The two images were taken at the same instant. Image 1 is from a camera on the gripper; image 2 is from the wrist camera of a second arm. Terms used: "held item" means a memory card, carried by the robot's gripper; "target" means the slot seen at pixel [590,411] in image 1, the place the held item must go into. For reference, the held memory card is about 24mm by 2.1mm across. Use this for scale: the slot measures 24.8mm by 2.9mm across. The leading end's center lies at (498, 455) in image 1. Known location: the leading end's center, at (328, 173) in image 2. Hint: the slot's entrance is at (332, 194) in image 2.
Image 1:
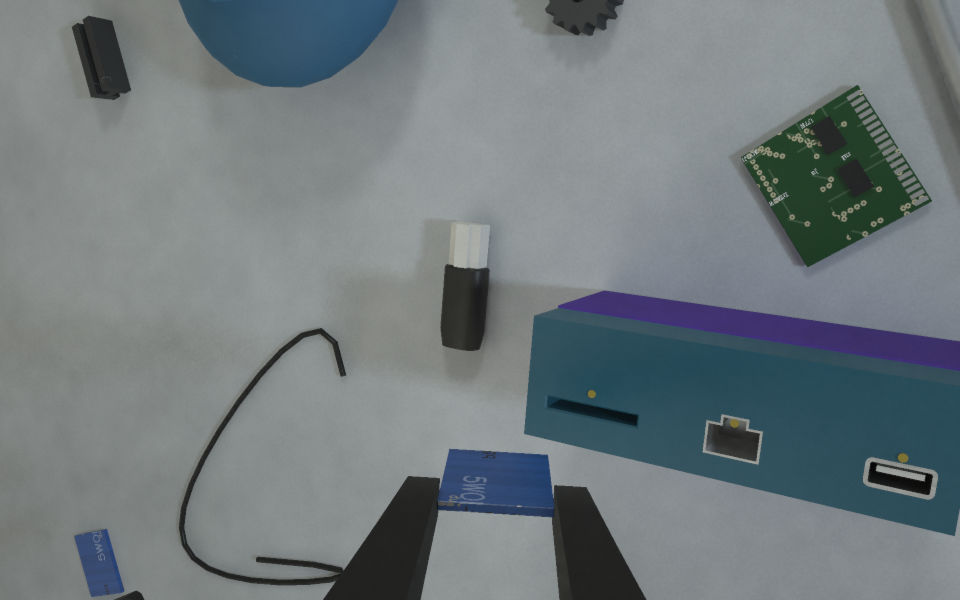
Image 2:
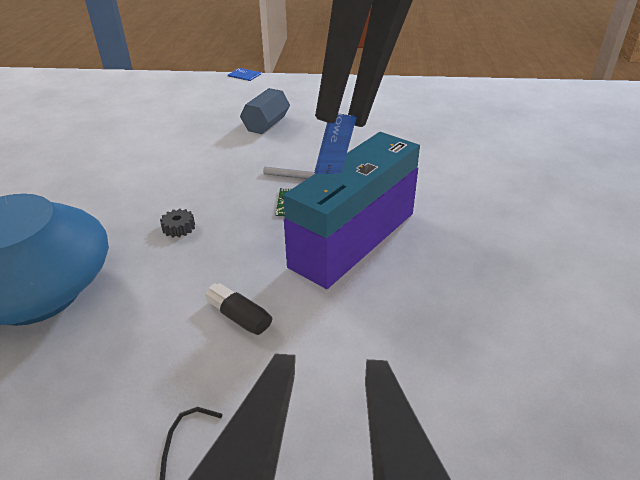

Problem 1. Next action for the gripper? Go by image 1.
Tilt the memory card's tail end 25.3° left, pivoting on its leading end. Move the memory card 14.7 mm right and 7.0 mm toward the top of the picture. Then push it straight in.
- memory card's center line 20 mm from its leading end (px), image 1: (496, 486)
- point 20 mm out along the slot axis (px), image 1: (561, 431)
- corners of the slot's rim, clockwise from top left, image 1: (546, 396), (637, 415), (636, 427), (545, 407)
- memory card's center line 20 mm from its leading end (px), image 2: (337, 136)
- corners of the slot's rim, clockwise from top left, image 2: (316, 202), (342, 184), (346, 186), (320, 204)
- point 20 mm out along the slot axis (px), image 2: (332, 164)
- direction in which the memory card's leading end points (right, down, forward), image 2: [-0.25, 0.92, 0.30]
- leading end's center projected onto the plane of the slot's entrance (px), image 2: (328, 209)
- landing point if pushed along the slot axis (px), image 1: (538, 430)
